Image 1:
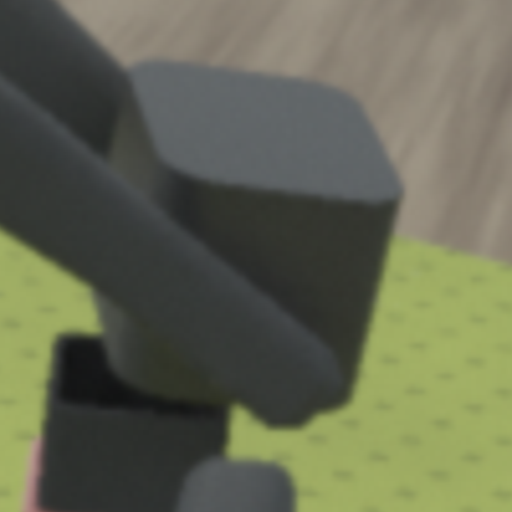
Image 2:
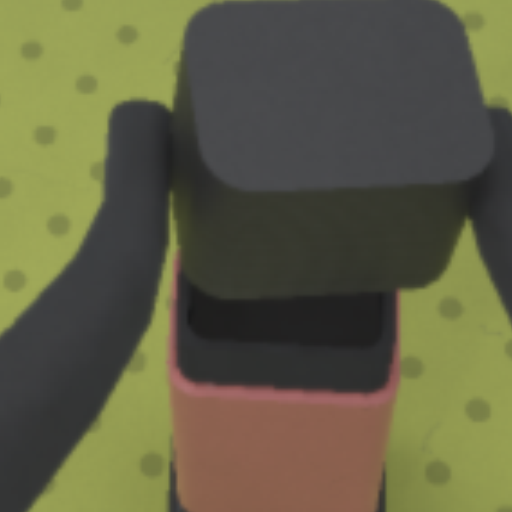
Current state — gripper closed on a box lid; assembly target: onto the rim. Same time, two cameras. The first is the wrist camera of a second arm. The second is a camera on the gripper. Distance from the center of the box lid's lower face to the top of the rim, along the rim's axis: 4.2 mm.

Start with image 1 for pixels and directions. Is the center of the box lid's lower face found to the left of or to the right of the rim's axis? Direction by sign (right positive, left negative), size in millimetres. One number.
5.5
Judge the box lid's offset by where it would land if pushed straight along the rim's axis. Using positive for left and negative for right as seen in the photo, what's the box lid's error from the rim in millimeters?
-5.5 mm
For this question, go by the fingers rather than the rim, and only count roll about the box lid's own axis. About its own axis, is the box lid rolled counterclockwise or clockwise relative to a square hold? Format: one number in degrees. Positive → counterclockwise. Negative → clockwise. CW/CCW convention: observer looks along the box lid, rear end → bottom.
7
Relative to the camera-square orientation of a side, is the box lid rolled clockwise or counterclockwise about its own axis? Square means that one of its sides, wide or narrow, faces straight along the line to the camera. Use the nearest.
counterclockwise
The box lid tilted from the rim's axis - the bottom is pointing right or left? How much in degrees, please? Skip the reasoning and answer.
left, 6 degrees
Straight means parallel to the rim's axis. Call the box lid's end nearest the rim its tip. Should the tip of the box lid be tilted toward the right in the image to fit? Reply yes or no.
yes
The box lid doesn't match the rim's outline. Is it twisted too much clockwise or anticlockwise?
anticlockwise
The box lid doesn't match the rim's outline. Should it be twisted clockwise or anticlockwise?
clockwise
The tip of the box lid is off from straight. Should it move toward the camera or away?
toward
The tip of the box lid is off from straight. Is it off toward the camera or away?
away
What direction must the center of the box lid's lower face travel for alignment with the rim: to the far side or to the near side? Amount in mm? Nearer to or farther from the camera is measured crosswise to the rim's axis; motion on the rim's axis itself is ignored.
far side, 1.3 mm
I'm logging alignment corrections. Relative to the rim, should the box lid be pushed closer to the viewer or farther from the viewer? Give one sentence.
It should be pushed farther from the viewer.
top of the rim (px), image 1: (140, 375)
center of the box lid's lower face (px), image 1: (216, 337)
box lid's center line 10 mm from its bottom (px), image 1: (242, 221)
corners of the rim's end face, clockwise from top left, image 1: (54, 328), (231, 345), (232, 425), (42, 408)
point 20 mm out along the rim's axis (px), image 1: (165, 129)
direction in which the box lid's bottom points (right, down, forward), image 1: [-0.22, 0.91, 0.36]
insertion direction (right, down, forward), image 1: [-0.12, 0.96, 0.26]
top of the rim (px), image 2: (286, 277)
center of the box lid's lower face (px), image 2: (305, 201)
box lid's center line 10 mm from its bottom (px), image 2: (322, 140)
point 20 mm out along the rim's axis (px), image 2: (291, 176)
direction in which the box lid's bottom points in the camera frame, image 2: [-0.05, 0.62, 0.78]
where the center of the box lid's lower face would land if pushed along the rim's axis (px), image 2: (304, 222)
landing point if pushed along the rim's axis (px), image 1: (210, 388)
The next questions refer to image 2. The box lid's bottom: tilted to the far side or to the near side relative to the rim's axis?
near side
